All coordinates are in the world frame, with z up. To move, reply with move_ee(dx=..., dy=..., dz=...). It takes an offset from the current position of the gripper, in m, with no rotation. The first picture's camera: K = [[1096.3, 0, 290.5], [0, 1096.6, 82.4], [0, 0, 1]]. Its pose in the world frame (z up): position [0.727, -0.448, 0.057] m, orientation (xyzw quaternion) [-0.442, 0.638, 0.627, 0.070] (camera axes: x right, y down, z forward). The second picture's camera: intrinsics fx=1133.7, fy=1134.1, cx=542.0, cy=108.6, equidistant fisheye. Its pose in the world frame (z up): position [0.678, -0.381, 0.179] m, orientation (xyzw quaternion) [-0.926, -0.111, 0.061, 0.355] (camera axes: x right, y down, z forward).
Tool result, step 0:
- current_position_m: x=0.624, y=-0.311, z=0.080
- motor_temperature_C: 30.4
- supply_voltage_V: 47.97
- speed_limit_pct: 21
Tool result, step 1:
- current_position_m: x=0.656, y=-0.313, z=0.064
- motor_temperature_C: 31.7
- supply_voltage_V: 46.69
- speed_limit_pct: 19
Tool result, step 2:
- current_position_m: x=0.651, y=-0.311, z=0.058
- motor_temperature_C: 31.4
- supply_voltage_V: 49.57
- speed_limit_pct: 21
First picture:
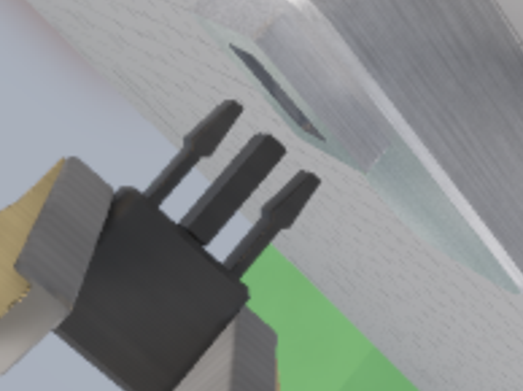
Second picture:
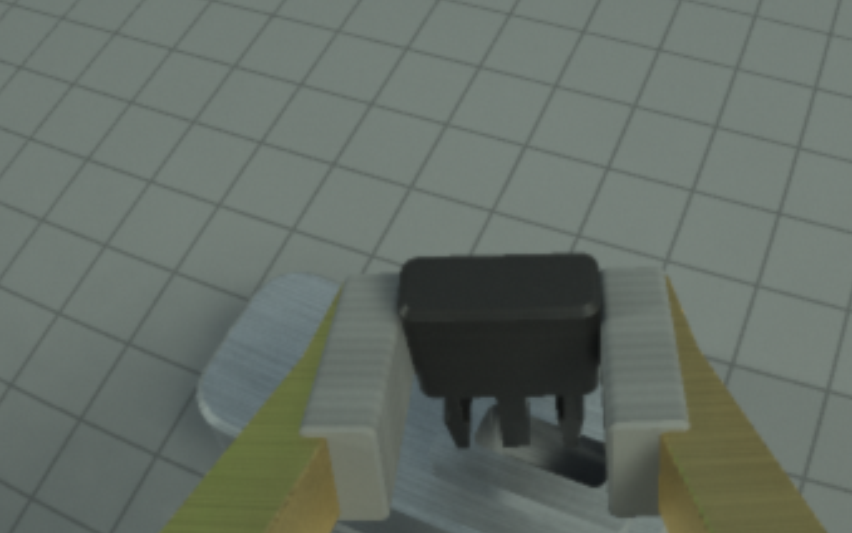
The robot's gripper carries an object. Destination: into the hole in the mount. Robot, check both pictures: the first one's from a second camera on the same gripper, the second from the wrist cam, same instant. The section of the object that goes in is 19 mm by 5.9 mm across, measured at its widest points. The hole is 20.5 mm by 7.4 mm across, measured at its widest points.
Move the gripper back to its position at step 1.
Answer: move_ee(dx=0.005, dy=-0.002, dz=0.006)
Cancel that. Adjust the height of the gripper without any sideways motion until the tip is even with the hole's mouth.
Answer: move_ee(dx=0.000, dy=0.000, dz=-0.005)
